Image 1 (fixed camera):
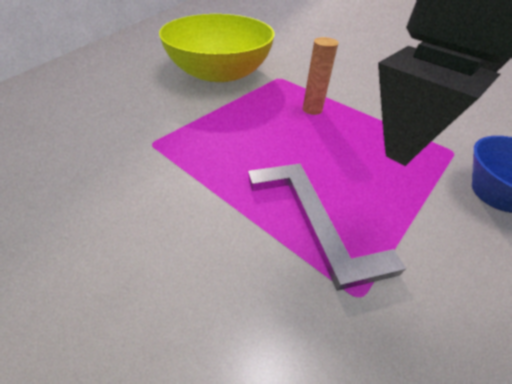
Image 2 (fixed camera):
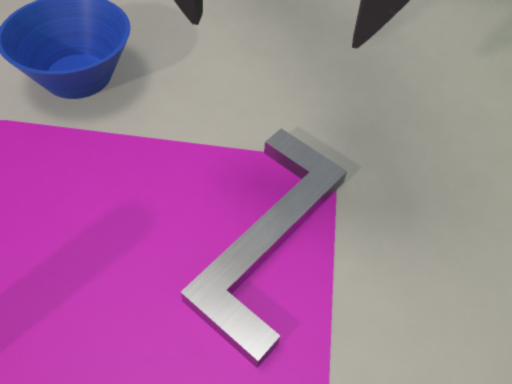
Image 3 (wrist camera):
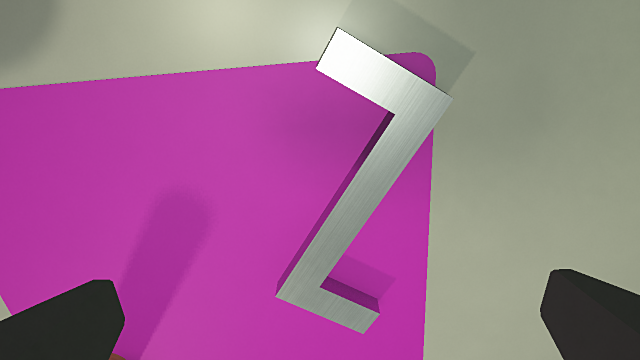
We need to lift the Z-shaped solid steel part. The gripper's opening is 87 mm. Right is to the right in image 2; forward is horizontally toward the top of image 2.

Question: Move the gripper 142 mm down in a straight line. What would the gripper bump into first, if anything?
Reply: The Z-shaped solid steel part
